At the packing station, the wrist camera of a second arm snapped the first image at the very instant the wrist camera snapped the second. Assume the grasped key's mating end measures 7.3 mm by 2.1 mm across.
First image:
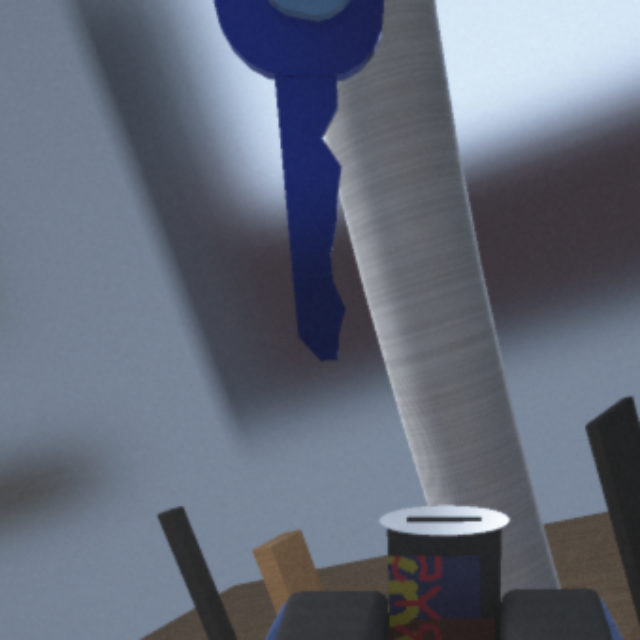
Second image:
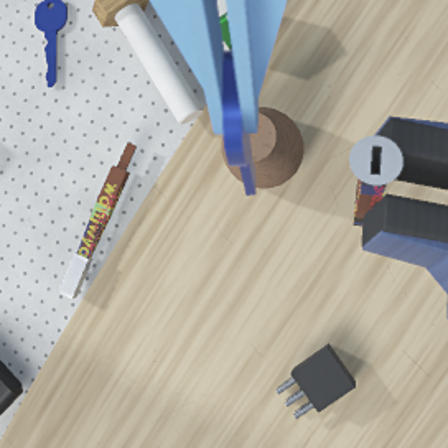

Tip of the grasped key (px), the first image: [329, 360]
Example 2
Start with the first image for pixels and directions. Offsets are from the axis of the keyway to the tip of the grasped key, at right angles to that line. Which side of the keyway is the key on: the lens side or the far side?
the far side
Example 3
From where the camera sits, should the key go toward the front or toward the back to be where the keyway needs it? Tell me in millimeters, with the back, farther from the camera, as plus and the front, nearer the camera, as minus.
-29.2 mm
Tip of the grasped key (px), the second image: [251, 184]
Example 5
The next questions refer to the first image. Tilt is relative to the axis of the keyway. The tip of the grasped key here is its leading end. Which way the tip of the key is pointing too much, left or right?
It points too much to the right.
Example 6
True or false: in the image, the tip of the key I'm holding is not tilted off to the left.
True
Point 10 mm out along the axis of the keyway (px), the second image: [379, 144]
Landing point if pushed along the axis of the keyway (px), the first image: [334, 473]
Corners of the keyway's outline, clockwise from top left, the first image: [407, 517], [481, 516], [482, 522], [406, 522]
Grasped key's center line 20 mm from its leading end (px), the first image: [315, 193]
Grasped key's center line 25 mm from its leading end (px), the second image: [243, 143]
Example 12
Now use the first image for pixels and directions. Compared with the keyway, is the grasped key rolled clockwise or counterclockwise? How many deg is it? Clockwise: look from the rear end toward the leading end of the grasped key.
6° counterclockwise
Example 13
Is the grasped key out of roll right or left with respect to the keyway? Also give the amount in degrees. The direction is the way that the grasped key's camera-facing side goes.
6° right
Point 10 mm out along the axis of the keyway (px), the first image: [443, 422]
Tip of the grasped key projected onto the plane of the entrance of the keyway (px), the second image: [255, 205]
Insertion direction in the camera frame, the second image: [0.04, 0.18, 0.98]
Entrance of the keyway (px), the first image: [444, 519]
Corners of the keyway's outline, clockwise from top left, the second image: [372, 145], [382, 146], [380, 175], [370, 174]
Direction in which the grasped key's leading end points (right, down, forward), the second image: [0.04, 0.15, 0.99]
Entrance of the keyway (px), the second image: [376, 160]
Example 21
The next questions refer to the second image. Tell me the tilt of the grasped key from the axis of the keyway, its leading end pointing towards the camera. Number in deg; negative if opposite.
-2
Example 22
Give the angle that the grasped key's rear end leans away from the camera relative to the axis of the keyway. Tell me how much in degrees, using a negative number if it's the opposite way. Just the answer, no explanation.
-2
